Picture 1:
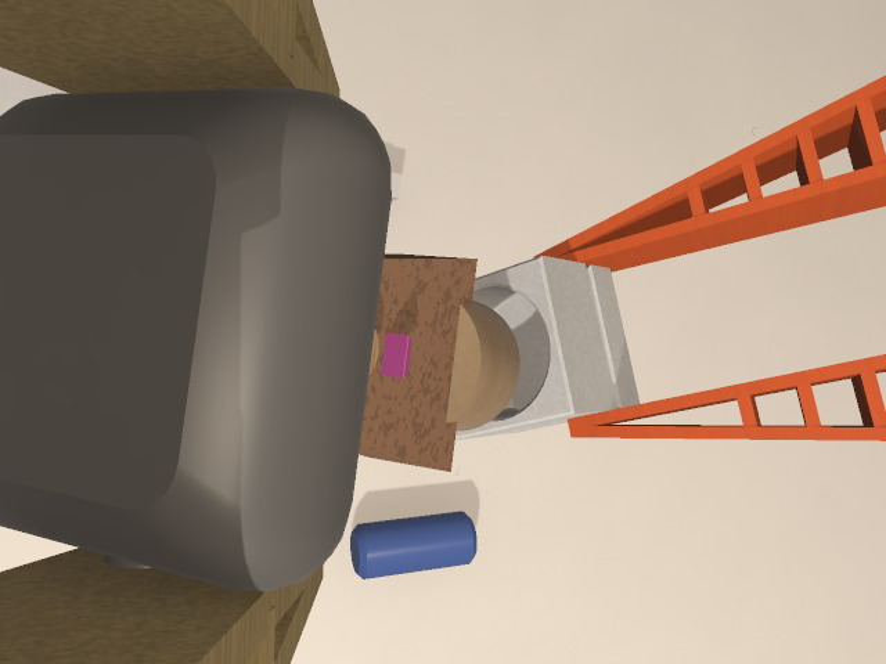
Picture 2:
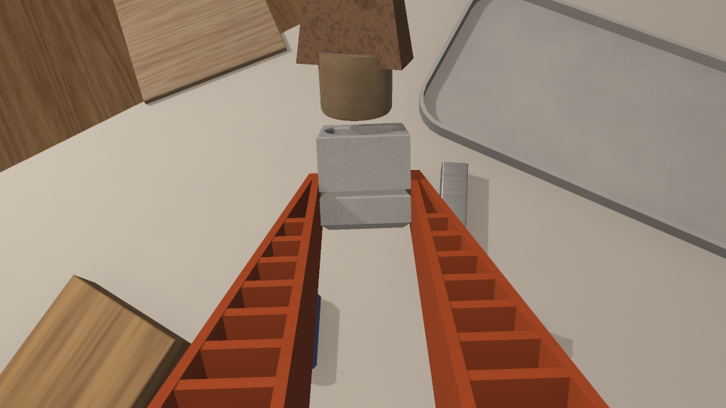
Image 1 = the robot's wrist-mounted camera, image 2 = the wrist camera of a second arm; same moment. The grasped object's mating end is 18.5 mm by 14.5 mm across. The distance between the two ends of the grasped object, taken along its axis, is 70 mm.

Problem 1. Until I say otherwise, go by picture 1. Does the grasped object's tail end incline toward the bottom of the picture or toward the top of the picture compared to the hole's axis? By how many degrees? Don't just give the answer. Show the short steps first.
Leading end at [460, 365]
50 mm back along its center line: [241, 334]
If it were straight, that would be at [154, 368]
The difference has a component of 33.3 px toward the top of the picture
At about 10.89 px/mm, that's 33.3 / 10.89 = 3.1 mm
Its tail end leans asin(3.1 / 50) = 4° that way, so its leading end points toward the bottom of the picture
Answer: 4° up
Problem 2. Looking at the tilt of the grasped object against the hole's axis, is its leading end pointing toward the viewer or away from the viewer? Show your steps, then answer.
Leading end at [460, 365]
50 mm back along its center line: [241, 334]
If it were straight, that would be at [154, 368]
The difference has a component of 74.8 px toward the viewer
At about 6.89 px/mm, that's 74.8 / 6.89 = 10.9 mm
Its tail end leans asin(10.9 / 50) = 13° that way, so its leading end points away from the viewer
Answer: away
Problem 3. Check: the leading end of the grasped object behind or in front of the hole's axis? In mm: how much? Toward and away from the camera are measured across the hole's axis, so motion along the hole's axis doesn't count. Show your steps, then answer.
Picture 1: leading end at [460, 365], hole at [490, 352]
Picture 2: leading end at [356, 109], hole at [362, 129]
Let g be the gap along the axis, d the offset away from picture 1's camera, and s the offset downward in picture 1
s ≈ 1.9 mm
In picture 1 it looks 4.2 mm out along the axis: 0.55 g + 0.83 d - 0.01 s = 4.2
In picture 2 it looks 5.2 mm out along the axis: 0.99 g + 0.13 d + 0.03 s = 5.2
Solving: g = 5.0 mm, d = 1.8 mm
Answer: 1.8 mm behind
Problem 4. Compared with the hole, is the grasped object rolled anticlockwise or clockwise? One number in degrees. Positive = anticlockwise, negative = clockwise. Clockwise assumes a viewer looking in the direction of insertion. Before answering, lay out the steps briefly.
Across its leading end, its midline runs from [452, 426] to [467, 304]
Matched to the hole, that would run from [471, 426] to [449, 305]
So it's rolled about 19° clockwise
Answer: -19
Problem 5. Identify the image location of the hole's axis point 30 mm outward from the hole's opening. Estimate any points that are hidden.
[348, 350]
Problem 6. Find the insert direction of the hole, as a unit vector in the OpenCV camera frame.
[0.60, 0.02, 0.80]
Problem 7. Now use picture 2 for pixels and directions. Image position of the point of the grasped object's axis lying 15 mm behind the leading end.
[355, 51]
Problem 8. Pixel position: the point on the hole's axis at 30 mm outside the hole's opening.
[358, 6]
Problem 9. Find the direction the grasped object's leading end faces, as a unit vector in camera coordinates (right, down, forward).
[0.02, 0.88, 0.48]
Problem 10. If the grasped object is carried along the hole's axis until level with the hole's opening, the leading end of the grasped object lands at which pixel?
[357, 128]
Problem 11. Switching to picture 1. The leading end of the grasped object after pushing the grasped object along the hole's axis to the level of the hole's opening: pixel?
[479, 365]
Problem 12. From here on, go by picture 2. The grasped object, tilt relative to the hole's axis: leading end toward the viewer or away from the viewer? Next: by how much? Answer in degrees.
13° away
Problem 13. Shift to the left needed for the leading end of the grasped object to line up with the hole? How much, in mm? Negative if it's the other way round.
-1.4
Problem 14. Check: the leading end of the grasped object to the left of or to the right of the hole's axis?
left
